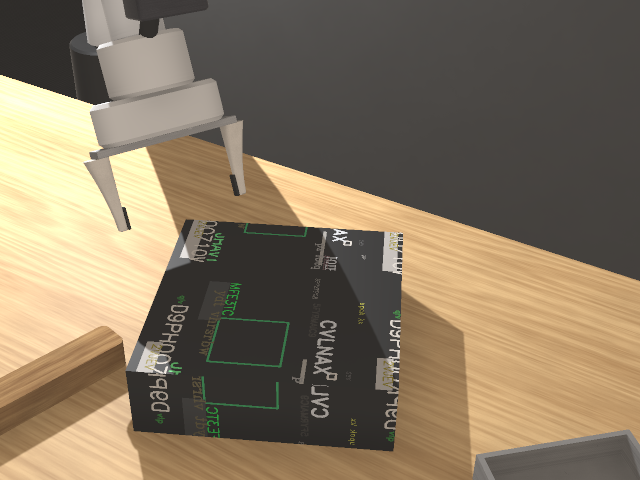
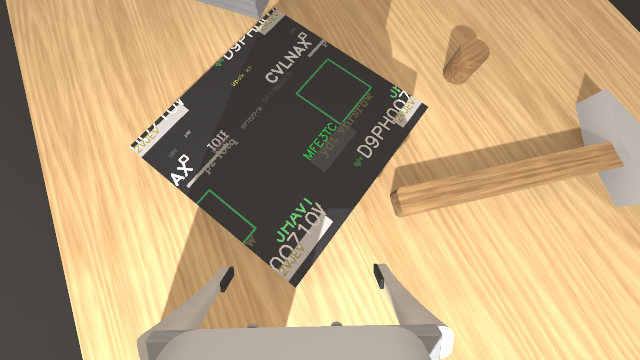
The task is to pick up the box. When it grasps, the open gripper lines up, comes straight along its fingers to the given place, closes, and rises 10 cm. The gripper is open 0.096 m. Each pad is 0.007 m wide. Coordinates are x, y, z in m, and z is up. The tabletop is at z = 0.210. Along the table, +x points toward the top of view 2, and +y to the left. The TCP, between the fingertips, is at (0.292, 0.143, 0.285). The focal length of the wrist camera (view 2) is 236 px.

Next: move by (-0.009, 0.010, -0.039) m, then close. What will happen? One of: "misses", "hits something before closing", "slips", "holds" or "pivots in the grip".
slips

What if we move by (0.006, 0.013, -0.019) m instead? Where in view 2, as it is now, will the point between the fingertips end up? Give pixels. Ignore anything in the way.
(288, 258)

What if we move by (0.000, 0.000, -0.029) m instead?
(306, 264)
